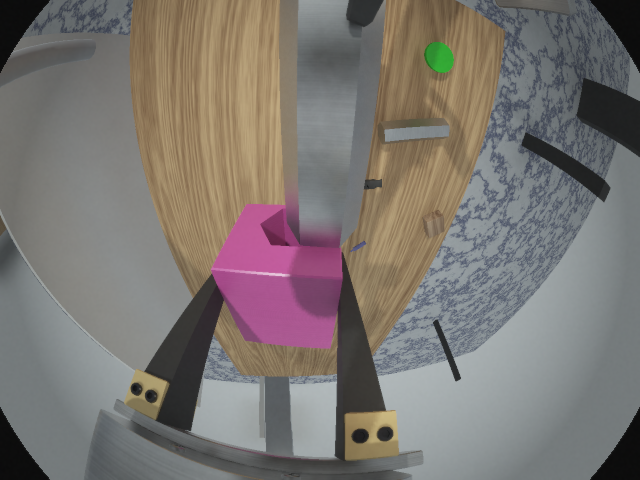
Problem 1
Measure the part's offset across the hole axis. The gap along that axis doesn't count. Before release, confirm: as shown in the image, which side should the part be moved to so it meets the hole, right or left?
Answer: Left
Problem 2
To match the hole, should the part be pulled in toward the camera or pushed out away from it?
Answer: Pushed out
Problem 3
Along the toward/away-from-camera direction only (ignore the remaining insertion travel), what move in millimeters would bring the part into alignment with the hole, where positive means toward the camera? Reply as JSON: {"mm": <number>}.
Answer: {"mm": -5.3}
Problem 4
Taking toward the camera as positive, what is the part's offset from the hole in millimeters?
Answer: 5.3 mm
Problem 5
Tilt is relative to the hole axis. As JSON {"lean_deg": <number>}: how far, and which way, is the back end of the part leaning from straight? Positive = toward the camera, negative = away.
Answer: {"lean_deg": 5}
